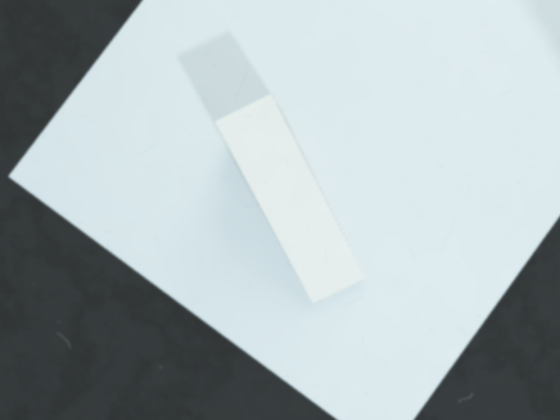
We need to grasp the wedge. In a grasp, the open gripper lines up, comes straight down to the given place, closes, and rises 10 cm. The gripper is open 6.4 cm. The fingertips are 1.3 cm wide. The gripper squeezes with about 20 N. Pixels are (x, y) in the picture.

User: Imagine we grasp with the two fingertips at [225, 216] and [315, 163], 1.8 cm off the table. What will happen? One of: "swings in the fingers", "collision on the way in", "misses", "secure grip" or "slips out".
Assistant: secure grip
